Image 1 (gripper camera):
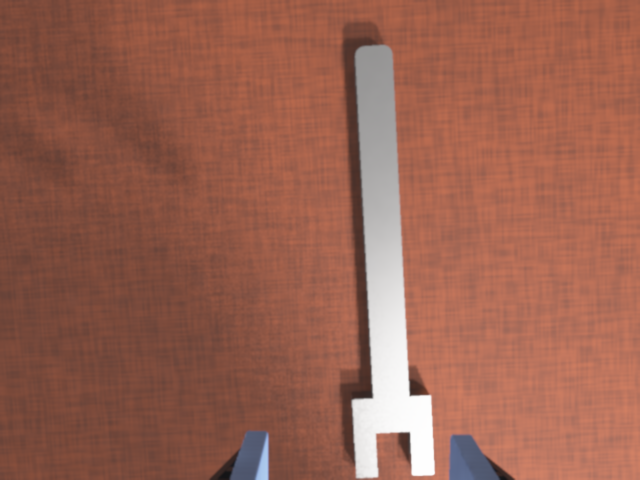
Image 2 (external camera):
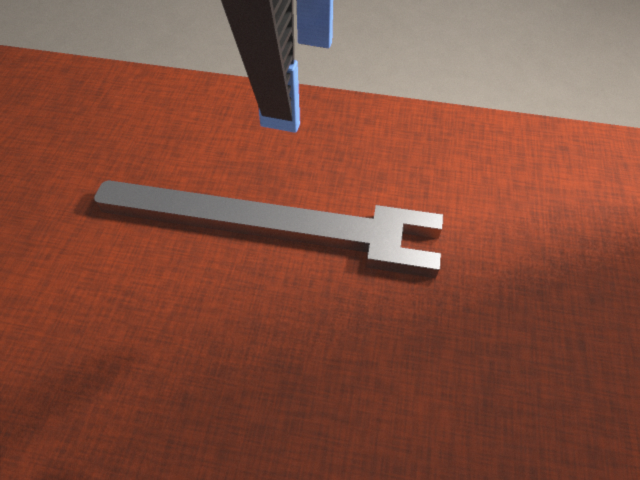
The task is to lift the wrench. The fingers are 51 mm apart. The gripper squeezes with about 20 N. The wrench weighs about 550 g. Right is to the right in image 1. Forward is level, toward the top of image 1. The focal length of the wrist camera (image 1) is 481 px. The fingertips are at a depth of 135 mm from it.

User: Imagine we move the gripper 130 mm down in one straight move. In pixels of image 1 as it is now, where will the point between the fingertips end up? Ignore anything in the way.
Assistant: [342, 334]

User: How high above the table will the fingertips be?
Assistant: 23 mm

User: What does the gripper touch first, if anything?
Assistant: Nothing

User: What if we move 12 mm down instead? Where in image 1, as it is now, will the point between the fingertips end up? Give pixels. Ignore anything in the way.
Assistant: [354, 438]

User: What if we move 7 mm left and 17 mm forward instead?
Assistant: [333, 399]

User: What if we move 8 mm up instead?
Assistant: [360, 473]

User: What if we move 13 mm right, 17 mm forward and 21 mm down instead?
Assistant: [395, 372]

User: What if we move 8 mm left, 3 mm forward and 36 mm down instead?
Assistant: [327, 397]

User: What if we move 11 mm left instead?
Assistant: [320, 458]
